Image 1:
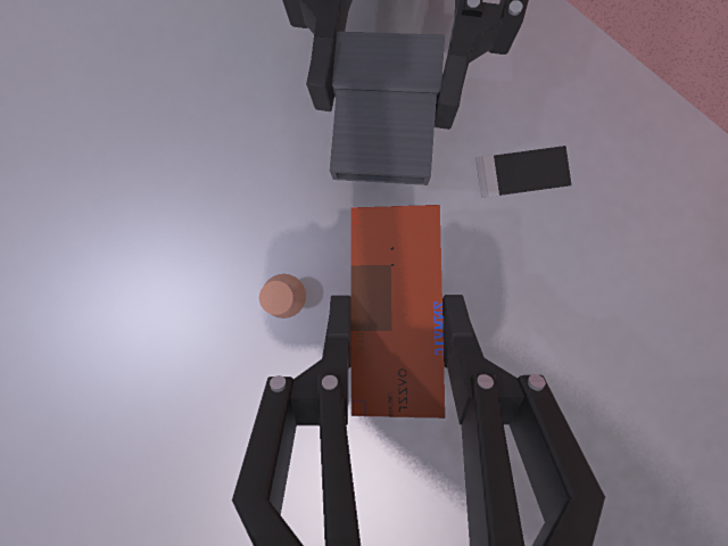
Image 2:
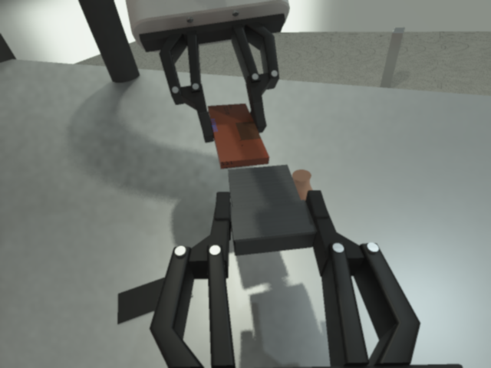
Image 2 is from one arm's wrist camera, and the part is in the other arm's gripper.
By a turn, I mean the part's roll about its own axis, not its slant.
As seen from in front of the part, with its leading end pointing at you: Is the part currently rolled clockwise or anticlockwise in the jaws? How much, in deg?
6 degrees clockwise
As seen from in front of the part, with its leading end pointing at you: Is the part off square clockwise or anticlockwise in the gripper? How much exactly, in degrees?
6 degrees clockwise
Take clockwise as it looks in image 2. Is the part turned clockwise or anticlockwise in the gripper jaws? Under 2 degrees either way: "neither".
Clockwise
